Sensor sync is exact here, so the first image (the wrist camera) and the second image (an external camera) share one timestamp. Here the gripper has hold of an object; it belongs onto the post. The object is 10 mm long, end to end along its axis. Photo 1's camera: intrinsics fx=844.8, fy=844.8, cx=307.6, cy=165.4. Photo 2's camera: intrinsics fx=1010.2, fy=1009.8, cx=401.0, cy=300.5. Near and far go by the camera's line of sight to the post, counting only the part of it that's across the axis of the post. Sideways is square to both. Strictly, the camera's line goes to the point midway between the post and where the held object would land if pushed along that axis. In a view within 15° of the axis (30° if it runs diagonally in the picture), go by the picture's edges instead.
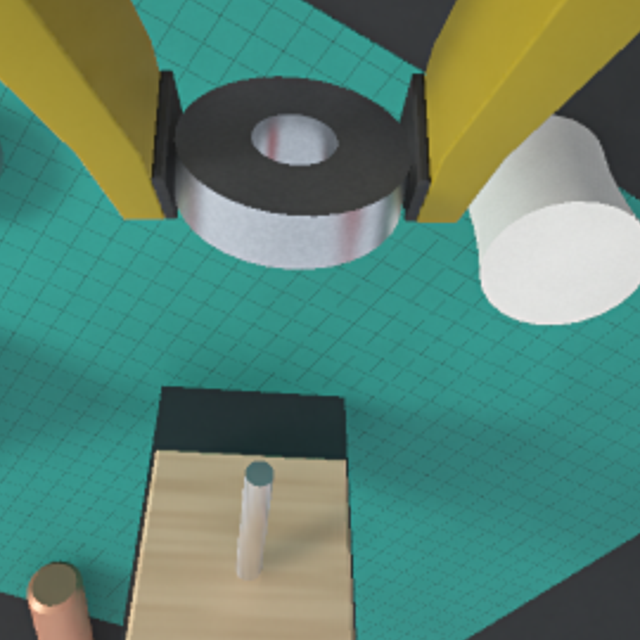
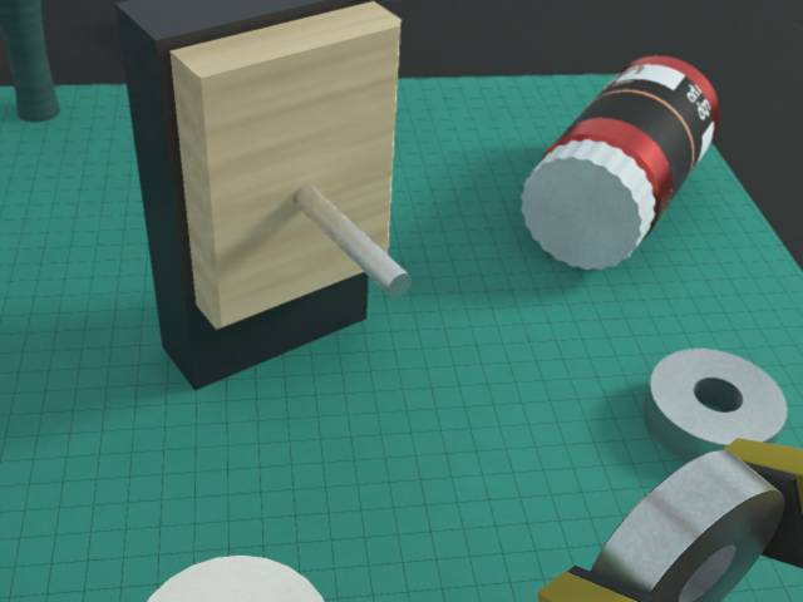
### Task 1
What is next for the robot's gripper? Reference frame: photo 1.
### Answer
It's lined up and straight, so slide it straight on.
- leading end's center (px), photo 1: [288, 190]
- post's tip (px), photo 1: [259, 473]
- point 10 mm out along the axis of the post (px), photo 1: [263, 445]
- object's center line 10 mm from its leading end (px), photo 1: [294, 140]
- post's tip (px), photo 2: [399, 285]
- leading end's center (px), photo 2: [661, 532]
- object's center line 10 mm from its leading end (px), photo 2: [706, 574]
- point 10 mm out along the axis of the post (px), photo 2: [427, 311]
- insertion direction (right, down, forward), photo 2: [-0.58, -0.55, 0.60]
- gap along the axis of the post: 77 mm
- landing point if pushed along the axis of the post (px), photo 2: [402, 287]
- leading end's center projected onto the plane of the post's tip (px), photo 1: [256, 469]
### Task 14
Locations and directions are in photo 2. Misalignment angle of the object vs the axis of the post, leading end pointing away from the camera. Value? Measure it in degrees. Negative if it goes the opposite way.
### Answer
0
